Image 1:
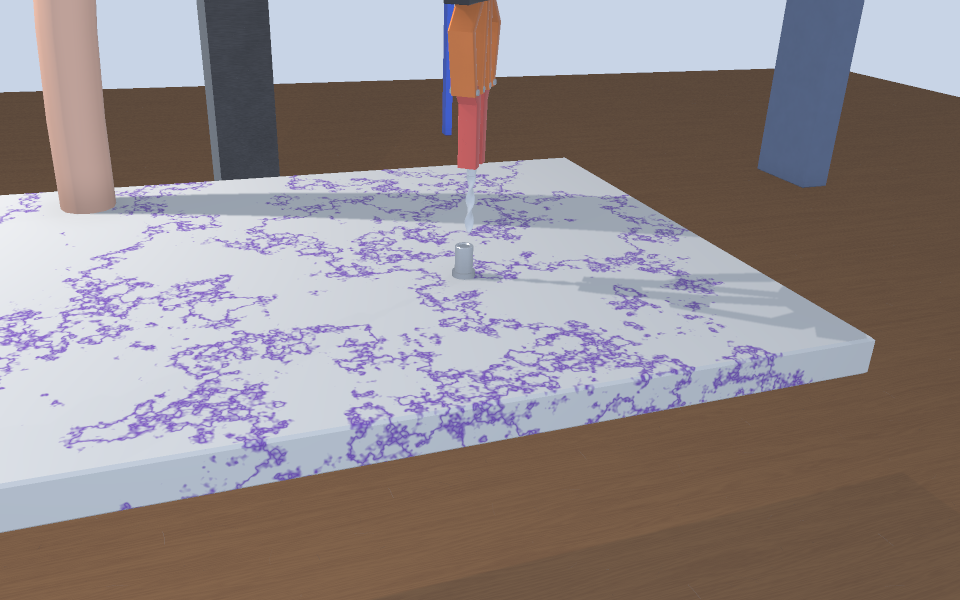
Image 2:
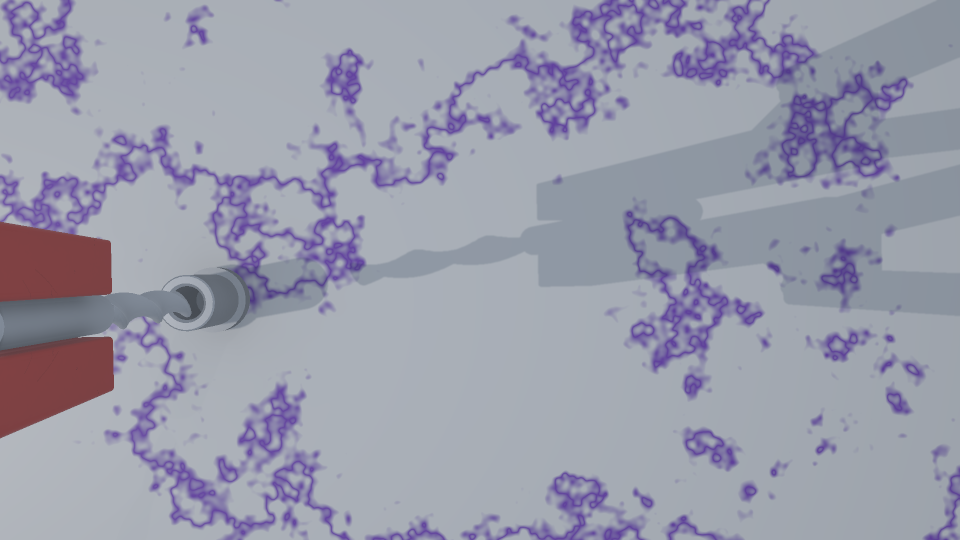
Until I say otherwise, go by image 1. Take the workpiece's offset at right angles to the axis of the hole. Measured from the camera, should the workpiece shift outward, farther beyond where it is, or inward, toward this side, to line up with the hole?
Outward
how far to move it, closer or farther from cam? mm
farther, 0.7 mm
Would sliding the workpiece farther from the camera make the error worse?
No
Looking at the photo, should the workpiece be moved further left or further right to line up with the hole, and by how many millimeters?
Further left, 3.2 mm
